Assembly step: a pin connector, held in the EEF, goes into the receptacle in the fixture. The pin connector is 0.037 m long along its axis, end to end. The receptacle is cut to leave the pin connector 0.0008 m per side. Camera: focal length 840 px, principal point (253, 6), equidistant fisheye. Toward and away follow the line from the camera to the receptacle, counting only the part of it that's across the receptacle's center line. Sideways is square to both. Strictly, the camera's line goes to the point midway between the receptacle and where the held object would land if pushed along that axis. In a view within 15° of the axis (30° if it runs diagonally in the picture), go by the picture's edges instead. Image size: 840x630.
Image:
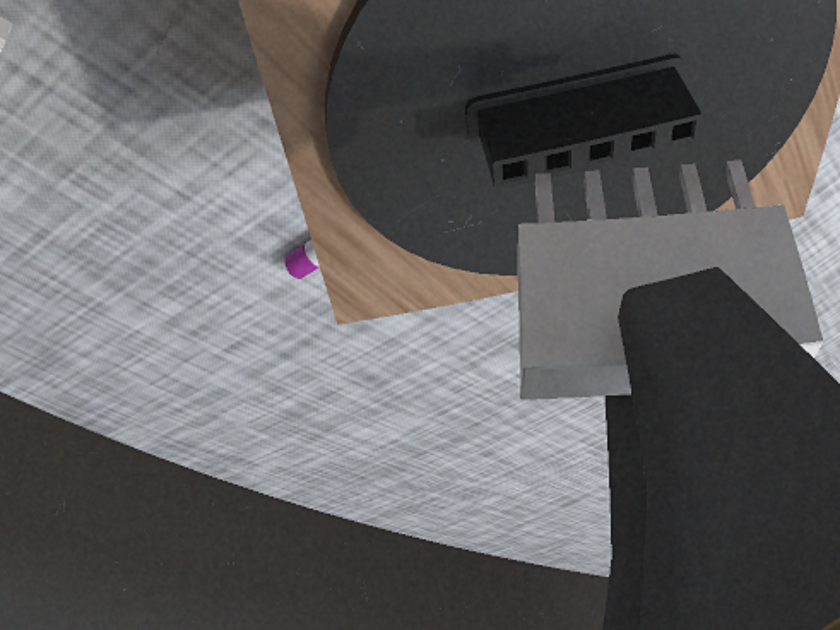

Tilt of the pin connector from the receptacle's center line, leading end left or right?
Right
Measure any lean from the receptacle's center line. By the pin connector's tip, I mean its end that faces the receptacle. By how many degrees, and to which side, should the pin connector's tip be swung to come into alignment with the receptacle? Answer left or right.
10 degrees, left
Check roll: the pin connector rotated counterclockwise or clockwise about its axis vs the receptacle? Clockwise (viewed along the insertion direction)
Clockwise
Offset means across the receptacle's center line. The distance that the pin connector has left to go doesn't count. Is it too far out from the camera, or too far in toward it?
Too far in toward the camera, 6 mm.
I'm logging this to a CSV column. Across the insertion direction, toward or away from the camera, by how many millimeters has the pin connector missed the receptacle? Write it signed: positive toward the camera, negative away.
6
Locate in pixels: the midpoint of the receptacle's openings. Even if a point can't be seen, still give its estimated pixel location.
(600, 152)
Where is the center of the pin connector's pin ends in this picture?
(639, 172)
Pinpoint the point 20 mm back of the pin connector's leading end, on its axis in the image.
(658, 274)
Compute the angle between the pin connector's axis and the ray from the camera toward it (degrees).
49°
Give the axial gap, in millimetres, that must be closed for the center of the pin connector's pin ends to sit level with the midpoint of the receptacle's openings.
13 mm
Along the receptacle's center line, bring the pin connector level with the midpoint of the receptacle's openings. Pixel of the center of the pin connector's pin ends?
(615, 119)
